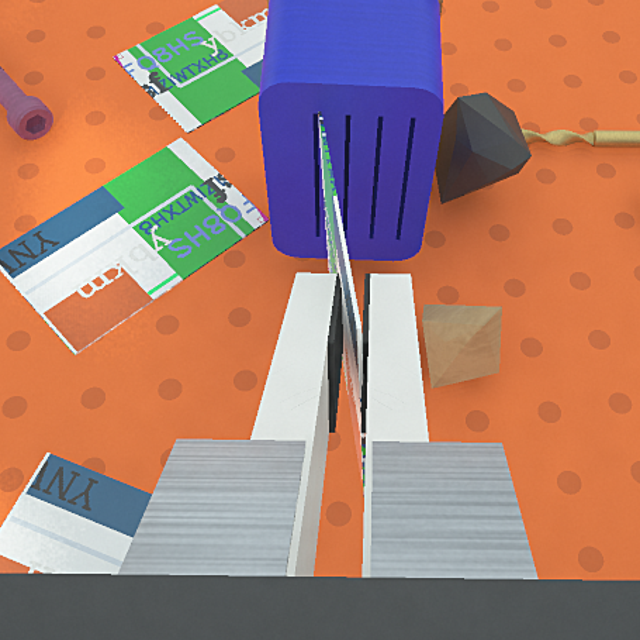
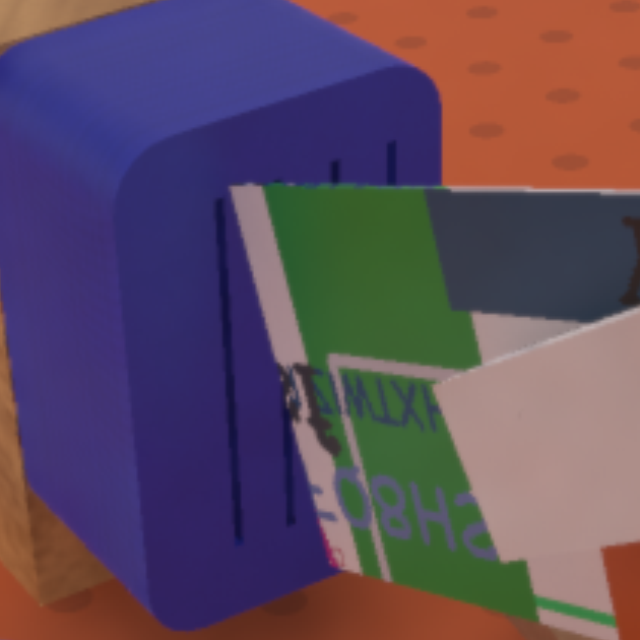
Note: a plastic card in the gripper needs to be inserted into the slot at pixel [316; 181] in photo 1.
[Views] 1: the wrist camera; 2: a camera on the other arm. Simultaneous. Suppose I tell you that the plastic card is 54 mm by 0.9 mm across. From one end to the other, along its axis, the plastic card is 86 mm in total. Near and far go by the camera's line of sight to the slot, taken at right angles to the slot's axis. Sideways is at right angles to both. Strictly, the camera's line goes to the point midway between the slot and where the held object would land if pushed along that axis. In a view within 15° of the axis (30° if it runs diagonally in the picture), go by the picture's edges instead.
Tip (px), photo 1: (325, 198)
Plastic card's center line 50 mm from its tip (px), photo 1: (344, 312)
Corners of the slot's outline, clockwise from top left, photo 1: (312, 115), (318, 116), (320, 235), (315, 235)
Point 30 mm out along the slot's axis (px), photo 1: (312, 265)
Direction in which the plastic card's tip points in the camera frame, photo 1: [-0.13, -0.70, 0.70]
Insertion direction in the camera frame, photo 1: [0.01, -0.88, 0.47]
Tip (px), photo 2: (283, 381)
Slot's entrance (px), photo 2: (229, 382)
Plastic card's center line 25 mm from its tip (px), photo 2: (408, 400)
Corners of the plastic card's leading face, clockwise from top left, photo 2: (231, 195), (236, 193), (332, 553), (327, 556)
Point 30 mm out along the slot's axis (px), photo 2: (353, 483)
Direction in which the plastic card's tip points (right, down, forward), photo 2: [-0.51, -0.20, 0.83]
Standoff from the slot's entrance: 9.3 mm
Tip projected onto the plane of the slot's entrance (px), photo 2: (246, 352)
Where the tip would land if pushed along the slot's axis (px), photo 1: (326, 173)
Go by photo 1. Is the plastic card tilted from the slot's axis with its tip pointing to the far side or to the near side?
Far side
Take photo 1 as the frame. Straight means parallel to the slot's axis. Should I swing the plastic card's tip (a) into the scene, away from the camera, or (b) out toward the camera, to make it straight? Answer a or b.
b
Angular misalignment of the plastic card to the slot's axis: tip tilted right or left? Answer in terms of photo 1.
Left
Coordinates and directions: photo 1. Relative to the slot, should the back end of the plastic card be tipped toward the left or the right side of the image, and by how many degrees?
Toward the left side, 6.7 degrees
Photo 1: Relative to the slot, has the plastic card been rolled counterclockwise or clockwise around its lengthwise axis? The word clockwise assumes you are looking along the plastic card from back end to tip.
Counterclockwise
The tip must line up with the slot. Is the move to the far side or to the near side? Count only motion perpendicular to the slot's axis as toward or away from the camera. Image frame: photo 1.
Far side
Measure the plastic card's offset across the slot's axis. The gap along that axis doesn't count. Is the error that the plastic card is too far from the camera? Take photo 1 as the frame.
No
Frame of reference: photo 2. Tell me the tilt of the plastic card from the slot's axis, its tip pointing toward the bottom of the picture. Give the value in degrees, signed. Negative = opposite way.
17.1
